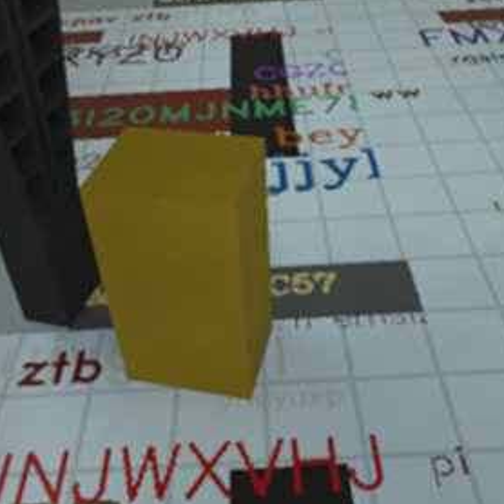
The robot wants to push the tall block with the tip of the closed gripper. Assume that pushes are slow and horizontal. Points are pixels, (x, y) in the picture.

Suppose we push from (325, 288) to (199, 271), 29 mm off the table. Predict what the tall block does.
It slides along with almost no turn.

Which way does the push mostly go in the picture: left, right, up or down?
left
